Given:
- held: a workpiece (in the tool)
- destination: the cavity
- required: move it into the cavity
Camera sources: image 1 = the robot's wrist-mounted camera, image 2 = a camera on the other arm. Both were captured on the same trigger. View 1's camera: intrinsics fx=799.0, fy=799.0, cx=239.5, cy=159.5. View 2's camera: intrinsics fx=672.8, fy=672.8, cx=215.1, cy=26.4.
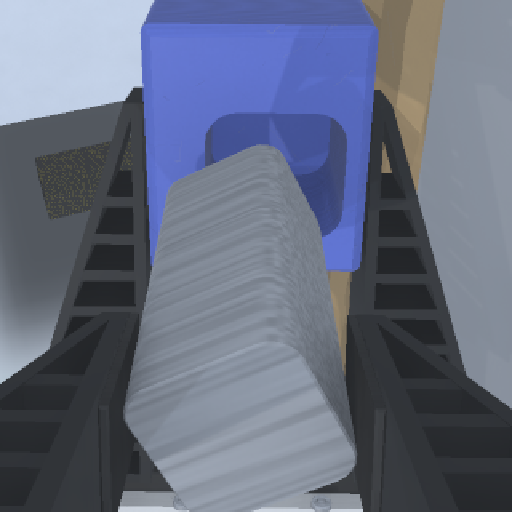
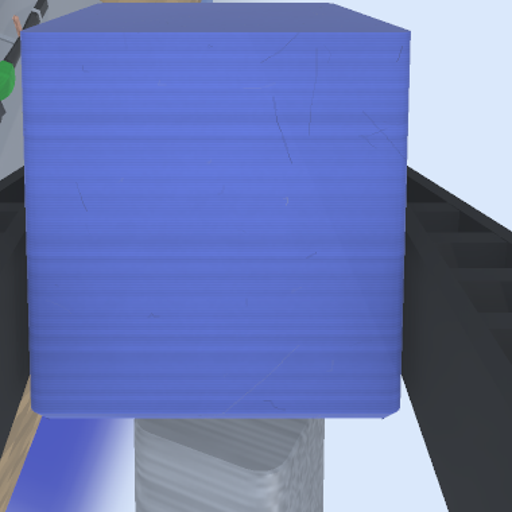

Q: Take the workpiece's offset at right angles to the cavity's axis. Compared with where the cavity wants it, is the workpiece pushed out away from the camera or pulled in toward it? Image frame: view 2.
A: Pulled in
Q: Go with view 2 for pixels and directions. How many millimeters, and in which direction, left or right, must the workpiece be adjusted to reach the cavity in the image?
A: 6.5 mm, left
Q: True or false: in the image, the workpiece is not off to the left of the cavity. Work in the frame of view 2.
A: True
